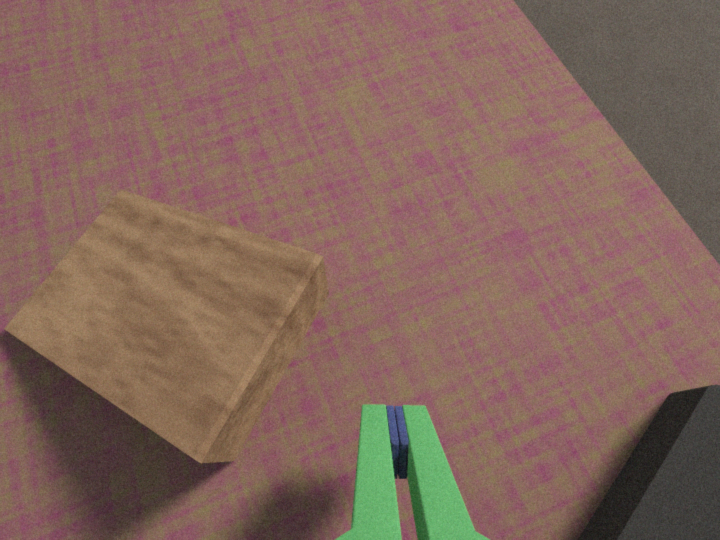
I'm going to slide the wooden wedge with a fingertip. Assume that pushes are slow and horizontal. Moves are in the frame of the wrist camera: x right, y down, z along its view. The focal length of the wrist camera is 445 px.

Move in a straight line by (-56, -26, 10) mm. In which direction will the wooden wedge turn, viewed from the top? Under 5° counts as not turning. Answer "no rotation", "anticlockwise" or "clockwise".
no rotation

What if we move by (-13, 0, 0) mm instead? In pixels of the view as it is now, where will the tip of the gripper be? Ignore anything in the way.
(343, 421)

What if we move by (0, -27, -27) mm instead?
(403, 333)

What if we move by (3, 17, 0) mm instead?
(406, 487)
